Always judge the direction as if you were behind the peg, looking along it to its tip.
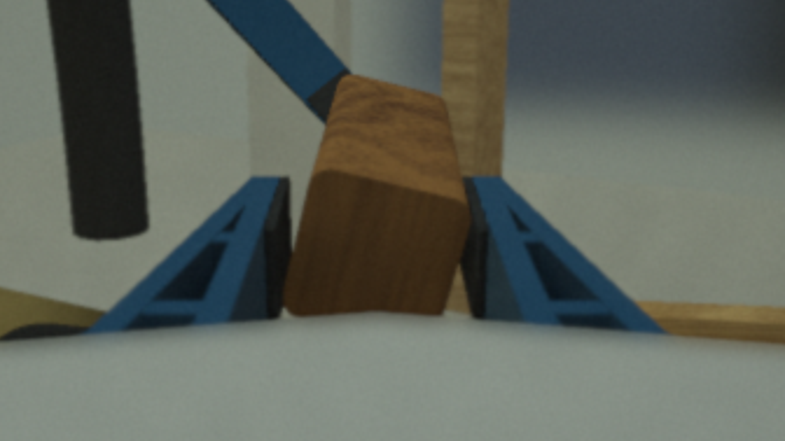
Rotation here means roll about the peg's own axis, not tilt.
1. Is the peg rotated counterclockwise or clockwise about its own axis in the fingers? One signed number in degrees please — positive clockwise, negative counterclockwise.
14

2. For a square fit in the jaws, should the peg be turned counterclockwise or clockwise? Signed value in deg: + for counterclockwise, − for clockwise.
14
